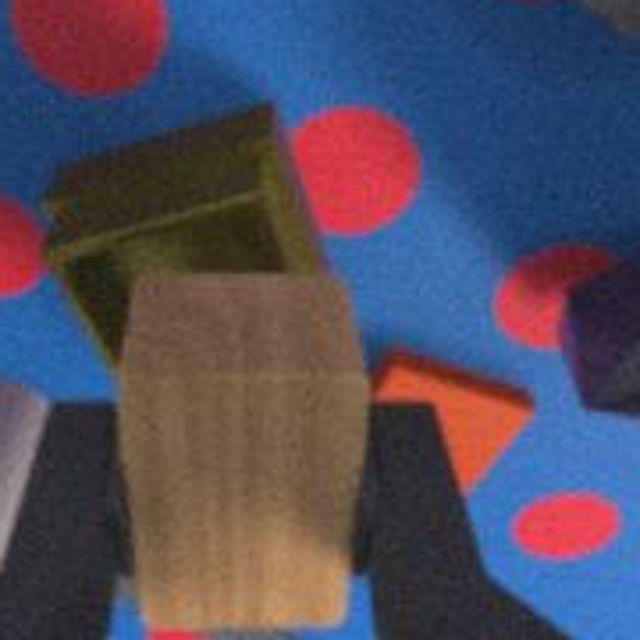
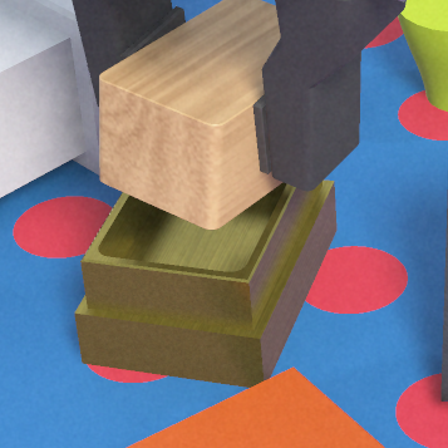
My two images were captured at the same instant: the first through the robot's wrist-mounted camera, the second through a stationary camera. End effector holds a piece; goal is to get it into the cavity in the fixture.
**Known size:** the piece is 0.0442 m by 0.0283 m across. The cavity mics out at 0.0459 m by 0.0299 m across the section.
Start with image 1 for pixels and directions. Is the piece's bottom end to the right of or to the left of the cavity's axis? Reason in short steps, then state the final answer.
Leading end at (240, 403), cavity at (208, 354)
Gap along the axis ≈ 10.9 mm
Pushed straight in, it lands at (244, 354)
Its miss has a component of 36.3 px right
Scale that way ≈ 6.39 px/mm
Offset = 36.3 / 6.39 = 5.7 mm
Answer: right

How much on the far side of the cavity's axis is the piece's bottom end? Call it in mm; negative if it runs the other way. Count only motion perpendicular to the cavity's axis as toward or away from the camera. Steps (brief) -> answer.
Image 1: leading end at (240, 403), cavity at (208, 354)
Image 2: leading end at (223, 157), cavity at (204, 196)
Let g be the gap along the axis, d the offset away from image 1's camera, and s the offset to the right in image 1
s ≈ 5.7 mm
In image 1 it looks 6.4 mm out along the axis: 0.66 g + 0.75 d - 0.02 s = 6.4
In image 2 it looks 7.1 mm out along the axis: 0.83 g - 0.39 d - 0.41 s = 7.1
Solving: g = 10.9 mm, d = -0.9 mm
Answer: -0.9

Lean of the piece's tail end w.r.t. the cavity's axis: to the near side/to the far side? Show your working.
Leading end at (240, 403)
20 mm back along its center line: (242, 503)
If it were straight, that would be at (231, 511)
The difference has a component of 9.1 px to the near side
At about 5.03 px/mm, that's 9.1 / 5.03 = 1.8 mm
Its tail end leans asin(1.8 / 20) = 5° that way, so its leading end points to the far side
Answer: near side

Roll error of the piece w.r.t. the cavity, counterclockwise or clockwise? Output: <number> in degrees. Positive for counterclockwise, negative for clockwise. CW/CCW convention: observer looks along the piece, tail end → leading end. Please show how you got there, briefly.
Across its leading end, its midline runs from (143, 404) to (337, 402)
Matched to the cavity, that would run from (151, 428) to (333, 377)
So it's rolled about 19° clockwise
Answer: -19

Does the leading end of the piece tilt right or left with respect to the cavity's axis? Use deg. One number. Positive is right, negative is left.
-4

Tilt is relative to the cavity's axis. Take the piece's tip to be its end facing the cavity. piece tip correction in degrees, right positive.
4
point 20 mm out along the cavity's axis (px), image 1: (195, 448)
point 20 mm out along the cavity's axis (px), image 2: (195, 111)
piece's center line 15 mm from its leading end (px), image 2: (226, 90)
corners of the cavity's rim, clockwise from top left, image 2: (170, 127), (307, 141), (241, 273), (93, 254)
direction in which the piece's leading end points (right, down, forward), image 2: [-0.02, 0.81, 0.59]
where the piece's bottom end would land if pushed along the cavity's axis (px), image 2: (228, 204)

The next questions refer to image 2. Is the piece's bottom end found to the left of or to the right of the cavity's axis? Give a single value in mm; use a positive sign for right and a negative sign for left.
4.6

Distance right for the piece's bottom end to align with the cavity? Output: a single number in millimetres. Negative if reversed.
-4.6
